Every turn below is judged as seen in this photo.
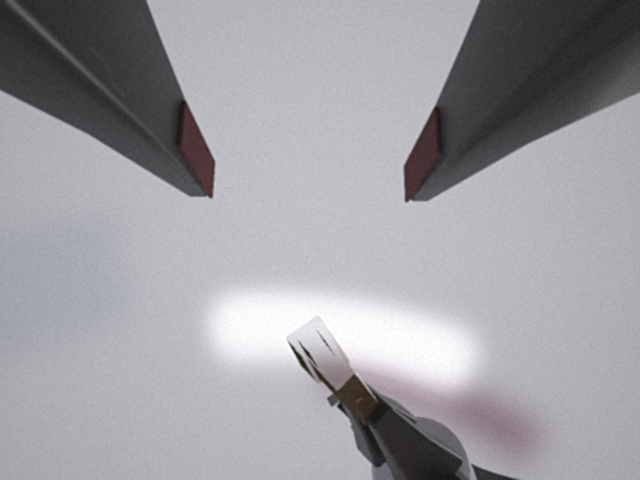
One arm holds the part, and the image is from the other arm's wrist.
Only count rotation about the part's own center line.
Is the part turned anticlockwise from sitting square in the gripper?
no

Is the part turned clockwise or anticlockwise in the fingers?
clockwise
